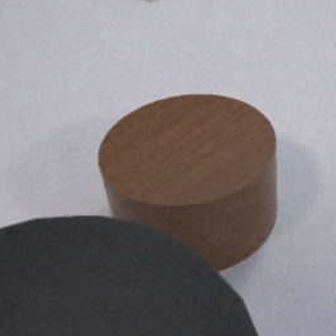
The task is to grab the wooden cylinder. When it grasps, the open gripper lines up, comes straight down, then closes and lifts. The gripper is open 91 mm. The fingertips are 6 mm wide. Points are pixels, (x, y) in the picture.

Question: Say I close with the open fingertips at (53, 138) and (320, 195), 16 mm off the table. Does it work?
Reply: Yes
